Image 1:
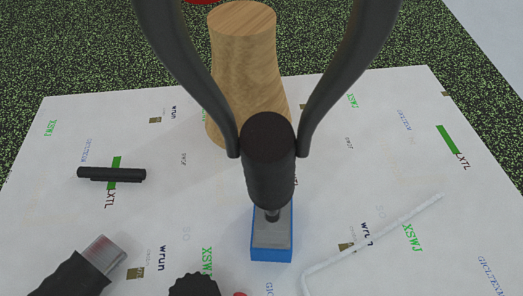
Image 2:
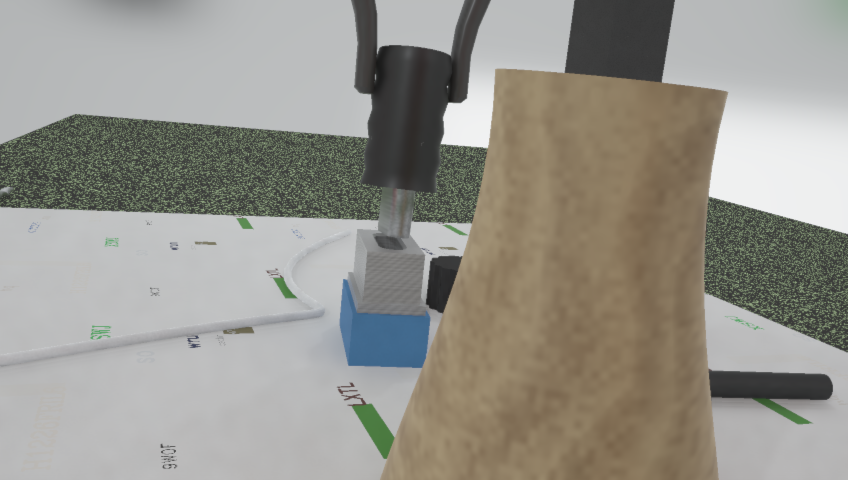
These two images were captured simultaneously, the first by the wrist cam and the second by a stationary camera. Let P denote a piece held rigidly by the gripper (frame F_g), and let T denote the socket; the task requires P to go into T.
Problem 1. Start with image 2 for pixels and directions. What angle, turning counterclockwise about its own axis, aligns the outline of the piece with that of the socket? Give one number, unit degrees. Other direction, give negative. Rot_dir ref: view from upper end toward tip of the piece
-3

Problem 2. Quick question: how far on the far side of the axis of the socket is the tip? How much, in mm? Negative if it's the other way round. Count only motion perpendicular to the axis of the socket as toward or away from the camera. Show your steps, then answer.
Image 2: tip at (392, 234), socket at (389, 241)
Image 1: tip at (271, 197), socket at (272, 202)
Let g be the gap along the axis, d the offset away from image 2's camera, and s the offset to the right in image 2
s ≈ 1.1 mm
In image 2 it looks 2.8 mm out along the axis: 0.98 g + 0.21 d = 2.8
In image 1 it looks 3.4 mm out along the axis: 0.51 g - 0.85 d + 0.15 s = 3.4
Solving: g = 3.3 mm, d = -1.9 mm
So: -1.9

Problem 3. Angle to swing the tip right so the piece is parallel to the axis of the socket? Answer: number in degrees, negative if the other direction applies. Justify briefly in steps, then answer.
Tip at (392, 234)
50 mm back along its center line: (408, 103)
If it were straight, that would be at (405, 102)
The difference has a component of 3.5 px right
At about 2.67 px/mm, that's 3.5 / 2.67 = 1.3 mm
Its upper end leans asin(1.3 / 50) = 1° that way, so its tip points left
So: 1

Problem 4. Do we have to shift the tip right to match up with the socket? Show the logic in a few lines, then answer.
Tip at (392, 234), socket at (389, 241)
Gap along the axis ≈ 3.3 mm
Pushed straight in, it lands at (392, 242)
Its miss has a component of 2.9 px right
Scale that way ≈ 2.59 px/mm
Offset = 2.9 / 2.59 = 1.1 mm
So: no

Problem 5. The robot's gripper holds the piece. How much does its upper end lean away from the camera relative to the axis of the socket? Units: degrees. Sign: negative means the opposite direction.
6

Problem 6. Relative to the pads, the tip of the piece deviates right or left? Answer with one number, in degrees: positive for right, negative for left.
-2
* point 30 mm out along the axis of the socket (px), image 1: (273, 176)
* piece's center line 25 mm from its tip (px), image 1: (270, 179)
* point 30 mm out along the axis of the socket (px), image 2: (396, 164)
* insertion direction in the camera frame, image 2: [-0.10, 0.97, 0.20]
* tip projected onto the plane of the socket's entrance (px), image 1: (271, 200)
